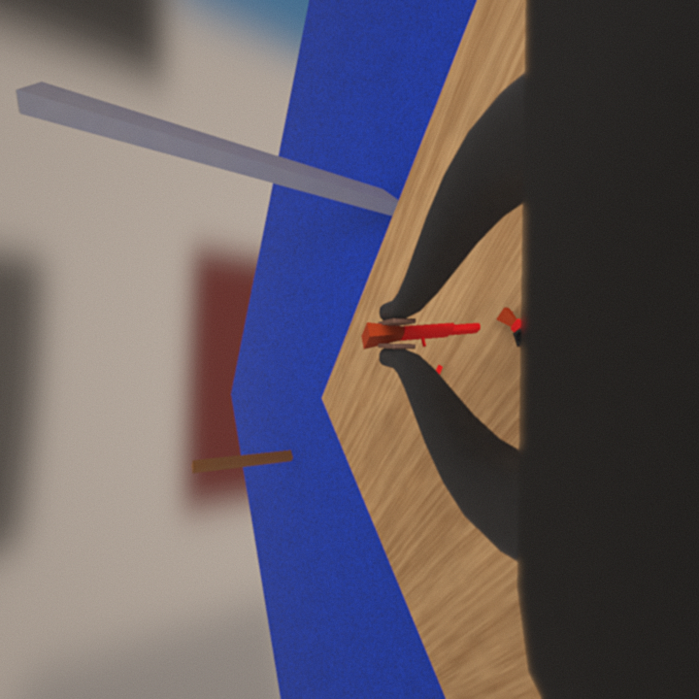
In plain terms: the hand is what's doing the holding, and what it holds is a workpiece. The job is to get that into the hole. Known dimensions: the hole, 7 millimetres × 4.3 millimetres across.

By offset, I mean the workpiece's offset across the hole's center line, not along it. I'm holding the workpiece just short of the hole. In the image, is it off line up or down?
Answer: up
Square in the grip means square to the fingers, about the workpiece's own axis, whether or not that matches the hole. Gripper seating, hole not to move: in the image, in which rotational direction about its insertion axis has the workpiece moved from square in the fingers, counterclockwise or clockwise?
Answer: Counterclockwise
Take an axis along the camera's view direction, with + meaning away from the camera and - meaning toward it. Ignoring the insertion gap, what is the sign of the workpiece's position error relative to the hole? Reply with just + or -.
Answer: -
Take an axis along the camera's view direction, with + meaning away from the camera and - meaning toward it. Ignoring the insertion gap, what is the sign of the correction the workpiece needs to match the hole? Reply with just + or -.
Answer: +
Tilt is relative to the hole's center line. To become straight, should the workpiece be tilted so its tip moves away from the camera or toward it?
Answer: It should be tilted so its tip moves toward the camera.
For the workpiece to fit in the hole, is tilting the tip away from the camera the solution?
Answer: No
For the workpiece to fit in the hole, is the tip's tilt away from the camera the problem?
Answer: Yes
